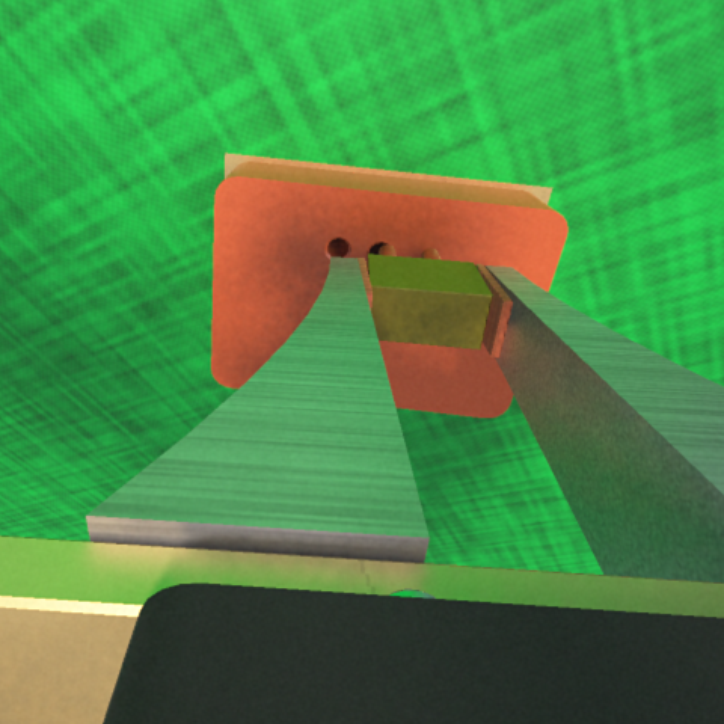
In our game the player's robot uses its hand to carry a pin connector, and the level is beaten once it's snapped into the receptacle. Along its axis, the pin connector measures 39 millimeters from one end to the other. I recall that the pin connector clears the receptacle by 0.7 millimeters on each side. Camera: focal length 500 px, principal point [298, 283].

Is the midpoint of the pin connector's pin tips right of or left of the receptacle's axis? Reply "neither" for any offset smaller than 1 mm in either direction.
right
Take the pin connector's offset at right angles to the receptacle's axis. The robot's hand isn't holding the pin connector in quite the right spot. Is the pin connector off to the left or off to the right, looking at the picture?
It's off to the right.
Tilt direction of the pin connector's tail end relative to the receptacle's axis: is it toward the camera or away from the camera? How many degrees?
toward, 1°
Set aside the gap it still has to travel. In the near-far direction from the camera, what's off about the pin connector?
It's too far from the camera.
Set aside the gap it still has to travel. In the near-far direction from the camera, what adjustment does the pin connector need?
Move it nearer the camera.
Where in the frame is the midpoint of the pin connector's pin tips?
[408, 254]
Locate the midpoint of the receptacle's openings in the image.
[358, 251]
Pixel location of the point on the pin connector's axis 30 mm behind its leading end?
[421, 299]
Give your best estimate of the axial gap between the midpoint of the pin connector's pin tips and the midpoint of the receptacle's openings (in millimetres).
0.4 mm
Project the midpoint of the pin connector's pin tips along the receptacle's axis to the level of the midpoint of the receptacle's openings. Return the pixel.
[408, 253]
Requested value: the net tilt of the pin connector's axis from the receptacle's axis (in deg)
2°
